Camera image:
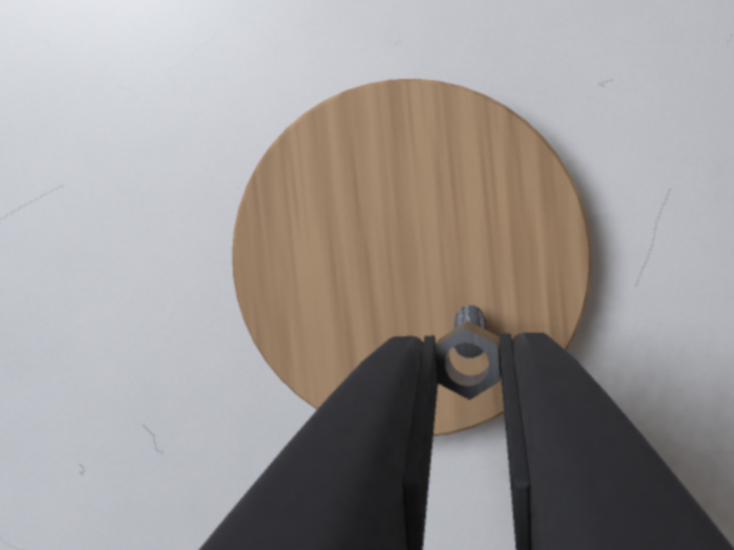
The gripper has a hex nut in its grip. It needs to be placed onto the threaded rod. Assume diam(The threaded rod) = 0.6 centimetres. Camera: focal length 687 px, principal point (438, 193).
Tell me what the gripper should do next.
Tilt the hex nut's tail end 5° right, pivoting on its leading end. Then push it straight on.
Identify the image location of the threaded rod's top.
(469, 342)
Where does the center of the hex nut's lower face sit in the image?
(470, 354)
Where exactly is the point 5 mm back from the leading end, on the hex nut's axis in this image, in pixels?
(466, 364)
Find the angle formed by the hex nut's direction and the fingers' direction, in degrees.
12°
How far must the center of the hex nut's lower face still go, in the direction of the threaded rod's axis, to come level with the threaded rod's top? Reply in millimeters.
Hard to tell from nearly end-on: about 0 to 11 mm. A look from the side would settle it.
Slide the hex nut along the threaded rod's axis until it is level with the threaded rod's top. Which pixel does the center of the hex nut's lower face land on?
(470, 343)
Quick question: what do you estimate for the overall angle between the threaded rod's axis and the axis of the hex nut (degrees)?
5°
